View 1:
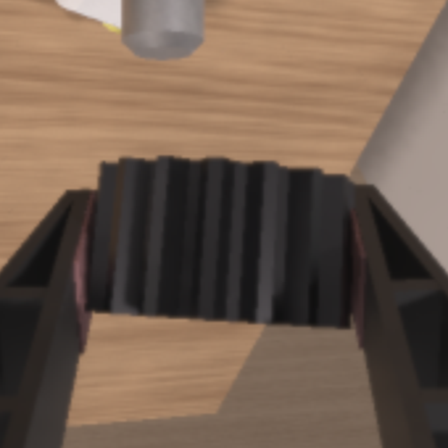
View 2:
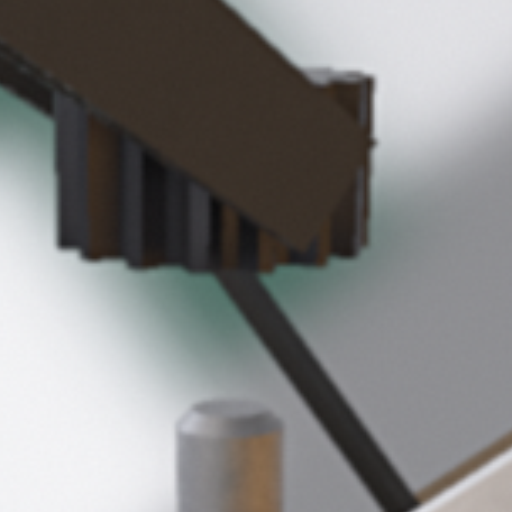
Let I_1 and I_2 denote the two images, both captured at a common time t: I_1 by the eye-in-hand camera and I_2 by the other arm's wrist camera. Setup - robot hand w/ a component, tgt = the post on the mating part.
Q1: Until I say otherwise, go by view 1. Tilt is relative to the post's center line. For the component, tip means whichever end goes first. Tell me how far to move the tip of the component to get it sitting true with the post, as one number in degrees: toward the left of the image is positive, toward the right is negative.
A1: 5°
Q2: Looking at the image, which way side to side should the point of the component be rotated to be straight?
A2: Left
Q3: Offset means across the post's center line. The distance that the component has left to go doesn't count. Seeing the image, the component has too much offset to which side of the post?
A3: The right
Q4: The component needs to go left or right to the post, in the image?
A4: Left
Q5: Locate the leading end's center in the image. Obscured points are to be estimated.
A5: (226, 175)
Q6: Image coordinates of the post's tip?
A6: (162, 53)
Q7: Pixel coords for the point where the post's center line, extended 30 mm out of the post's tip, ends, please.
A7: (161, 251)
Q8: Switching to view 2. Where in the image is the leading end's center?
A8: (212, 241)
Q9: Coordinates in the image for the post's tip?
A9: (229, 407)
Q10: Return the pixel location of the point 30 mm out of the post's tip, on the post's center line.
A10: (229, 156)
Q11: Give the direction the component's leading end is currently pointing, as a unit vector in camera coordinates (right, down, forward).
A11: [-0.02, 0.97, 0.25]
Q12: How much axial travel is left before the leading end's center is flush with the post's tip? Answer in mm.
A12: 19.0 mm
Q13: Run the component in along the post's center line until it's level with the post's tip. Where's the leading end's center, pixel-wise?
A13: (212, 389)
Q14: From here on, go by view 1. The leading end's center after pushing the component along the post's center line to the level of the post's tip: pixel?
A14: (224, 53)
